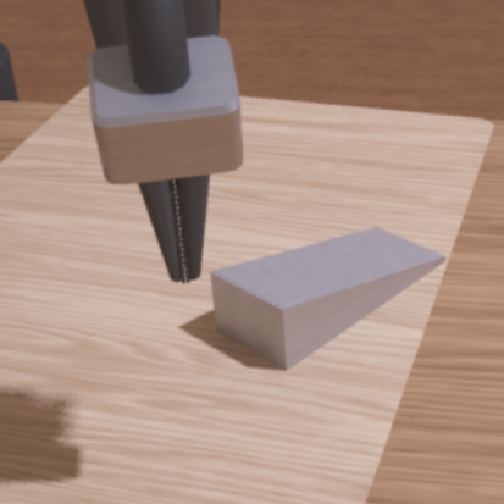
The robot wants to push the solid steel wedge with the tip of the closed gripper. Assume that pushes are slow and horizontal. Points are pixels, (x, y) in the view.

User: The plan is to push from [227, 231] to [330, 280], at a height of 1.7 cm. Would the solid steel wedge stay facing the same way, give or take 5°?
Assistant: No
